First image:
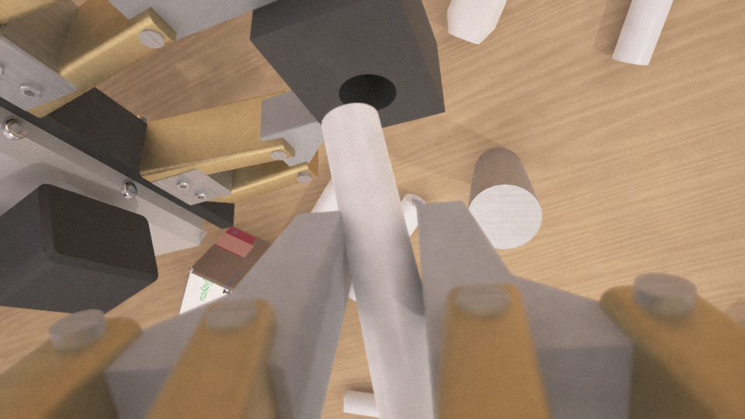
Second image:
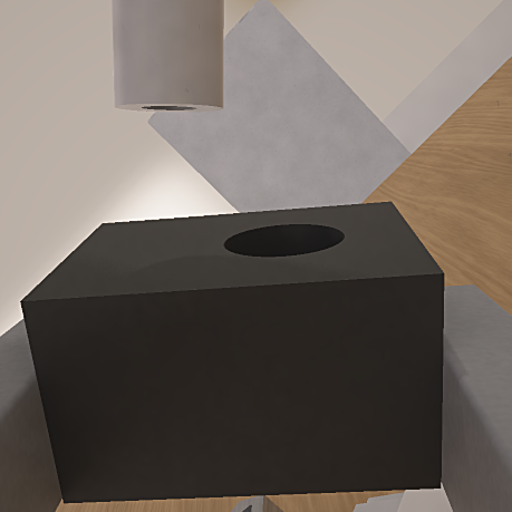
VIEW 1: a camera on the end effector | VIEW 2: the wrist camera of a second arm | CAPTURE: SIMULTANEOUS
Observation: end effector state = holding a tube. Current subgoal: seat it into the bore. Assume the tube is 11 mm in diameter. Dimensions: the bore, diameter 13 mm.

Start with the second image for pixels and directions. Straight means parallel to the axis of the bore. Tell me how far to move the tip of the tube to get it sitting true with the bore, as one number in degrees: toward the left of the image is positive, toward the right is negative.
-6°
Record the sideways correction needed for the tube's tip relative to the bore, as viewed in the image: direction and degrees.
Right, 6°
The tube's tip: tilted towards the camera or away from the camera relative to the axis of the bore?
Towards
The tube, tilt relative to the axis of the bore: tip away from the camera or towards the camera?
Towards
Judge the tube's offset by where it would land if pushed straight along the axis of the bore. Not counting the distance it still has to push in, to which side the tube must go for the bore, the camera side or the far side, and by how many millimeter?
To the camera side, 1.1 mm.
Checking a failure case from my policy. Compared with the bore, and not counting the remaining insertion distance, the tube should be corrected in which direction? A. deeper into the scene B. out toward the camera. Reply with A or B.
B
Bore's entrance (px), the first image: x=367, y=94
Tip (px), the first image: x=350, y=121
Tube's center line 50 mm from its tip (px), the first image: x=412, y=397
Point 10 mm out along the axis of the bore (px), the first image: x=369, y=131
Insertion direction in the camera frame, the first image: [-0.03, -0.90, 0.43]
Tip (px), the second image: x=169, y=108
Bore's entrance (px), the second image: x=283, y=239
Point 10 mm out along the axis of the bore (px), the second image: x=277, y=144
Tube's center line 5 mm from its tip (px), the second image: x=168, y=56
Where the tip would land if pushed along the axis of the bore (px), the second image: x=186, y=245
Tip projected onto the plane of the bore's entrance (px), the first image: x=349, y=62
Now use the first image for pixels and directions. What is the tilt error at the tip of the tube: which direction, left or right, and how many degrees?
Left, 10°
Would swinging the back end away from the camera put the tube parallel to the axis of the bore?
No
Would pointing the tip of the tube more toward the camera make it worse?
Yes
